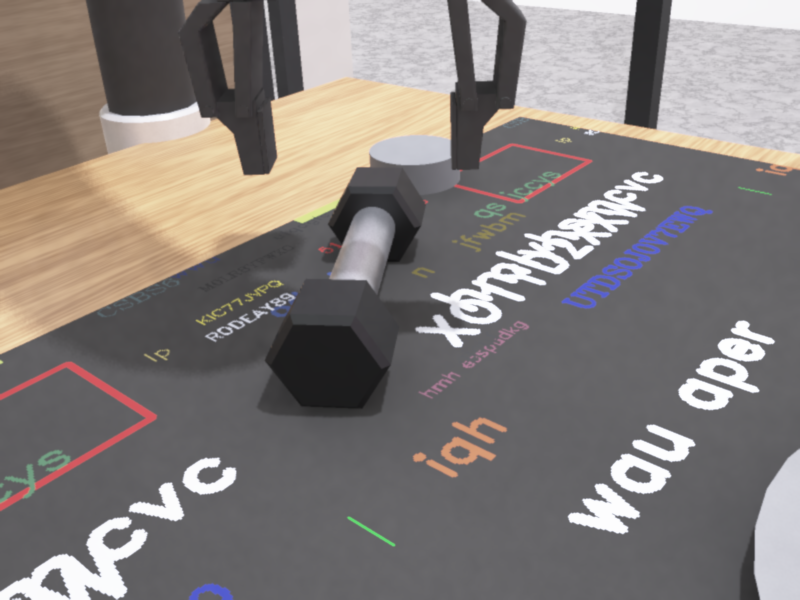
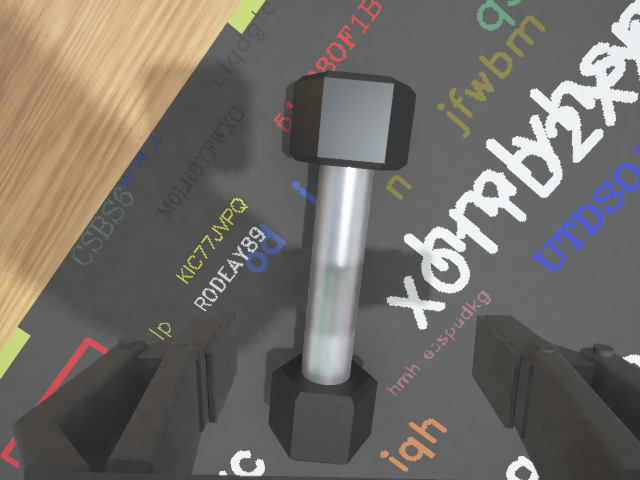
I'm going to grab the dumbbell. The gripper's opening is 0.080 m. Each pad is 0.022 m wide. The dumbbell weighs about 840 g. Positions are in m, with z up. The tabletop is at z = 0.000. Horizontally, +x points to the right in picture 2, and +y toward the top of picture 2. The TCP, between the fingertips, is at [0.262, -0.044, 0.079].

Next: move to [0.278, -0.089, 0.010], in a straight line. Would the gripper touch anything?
Yes

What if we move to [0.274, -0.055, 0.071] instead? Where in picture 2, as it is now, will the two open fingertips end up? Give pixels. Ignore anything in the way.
[277, 359] and [498, 363]

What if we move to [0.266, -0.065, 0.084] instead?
[248, 405] and [485, 409]

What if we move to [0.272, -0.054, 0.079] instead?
[269, 368] and [503, 372]
